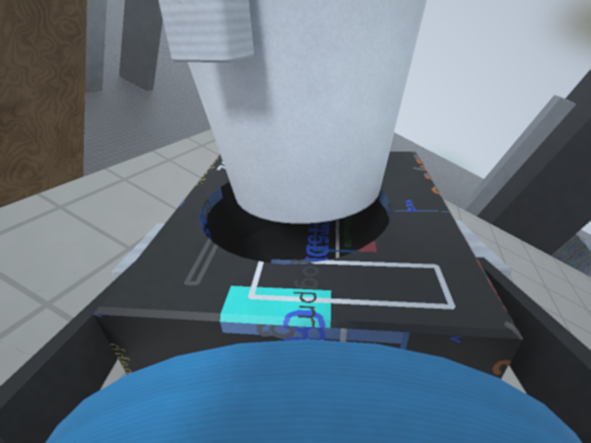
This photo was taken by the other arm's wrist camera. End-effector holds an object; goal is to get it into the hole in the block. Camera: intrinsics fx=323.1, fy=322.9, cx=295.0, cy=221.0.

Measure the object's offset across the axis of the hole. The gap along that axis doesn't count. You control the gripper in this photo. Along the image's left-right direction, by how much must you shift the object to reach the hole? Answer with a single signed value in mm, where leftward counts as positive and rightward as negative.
+4.1 mm

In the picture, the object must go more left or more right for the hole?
More left

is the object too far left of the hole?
no

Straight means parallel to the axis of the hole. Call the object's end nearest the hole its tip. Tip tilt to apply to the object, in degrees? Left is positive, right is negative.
+2°

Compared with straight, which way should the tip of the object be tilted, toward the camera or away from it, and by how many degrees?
Away from the camera, 2°

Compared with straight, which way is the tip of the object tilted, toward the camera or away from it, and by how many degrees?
Toward the camera, 2°

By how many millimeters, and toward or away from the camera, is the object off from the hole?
8.4 mm away from the camera.

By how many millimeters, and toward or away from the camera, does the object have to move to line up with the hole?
8.4 mm toward the camera.
